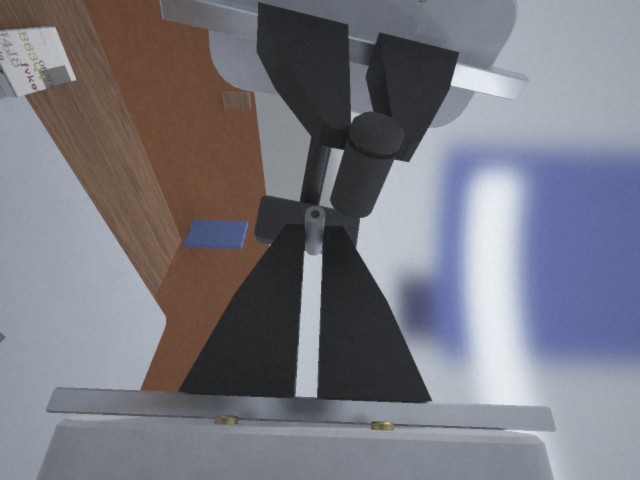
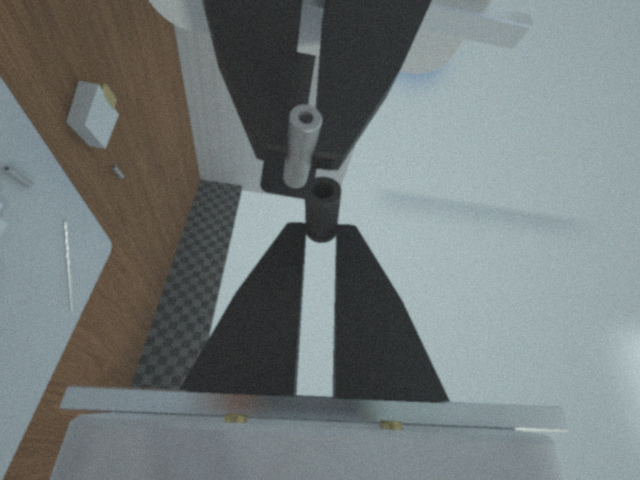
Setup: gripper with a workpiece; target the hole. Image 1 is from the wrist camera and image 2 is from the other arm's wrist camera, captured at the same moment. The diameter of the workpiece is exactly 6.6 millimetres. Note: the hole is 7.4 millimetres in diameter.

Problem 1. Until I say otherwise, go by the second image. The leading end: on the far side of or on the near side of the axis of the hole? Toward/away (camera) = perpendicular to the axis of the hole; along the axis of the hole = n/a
Near side

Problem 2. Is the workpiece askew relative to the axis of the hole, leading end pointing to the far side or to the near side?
Far side

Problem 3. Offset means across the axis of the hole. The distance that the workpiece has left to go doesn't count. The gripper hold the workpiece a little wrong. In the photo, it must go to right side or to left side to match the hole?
Right side

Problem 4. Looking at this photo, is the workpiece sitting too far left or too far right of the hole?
It's sitting too far left.

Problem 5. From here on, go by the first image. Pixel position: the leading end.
(315, 214)

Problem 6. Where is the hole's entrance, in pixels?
(351, 203)

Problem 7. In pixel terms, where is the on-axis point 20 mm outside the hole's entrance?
(334, 249)

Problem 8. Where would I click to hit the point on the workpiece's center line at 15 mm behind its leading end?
(314, 236)

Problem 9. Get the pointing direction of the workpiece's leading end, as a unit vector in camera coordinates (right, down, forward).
[0.04, -0.47, -0.88]

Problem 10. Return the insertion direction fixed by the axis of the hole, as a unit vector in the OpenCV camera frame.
[0.20, -0.68, -0.71]

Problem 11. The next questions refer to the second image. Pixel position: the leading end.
(295, 177)

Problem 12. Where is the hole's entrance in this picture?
(323, 189)

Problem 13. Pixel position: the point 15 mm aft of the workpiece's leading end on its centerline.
(300, 146)

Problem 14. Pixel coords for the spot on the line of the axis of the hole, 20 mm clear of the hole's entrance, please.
(325, 139)

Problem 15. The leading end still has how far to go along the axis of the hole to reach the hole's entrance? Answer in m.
0.0130 m

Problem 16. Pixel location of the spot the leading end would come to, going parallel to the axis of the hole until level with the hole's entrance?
(297, 207)

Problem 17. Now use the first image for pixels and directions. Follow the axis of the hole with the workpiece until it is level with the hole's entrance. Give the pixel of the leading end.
(323, 181)

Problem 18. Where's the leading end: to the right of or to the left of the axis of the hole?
Left
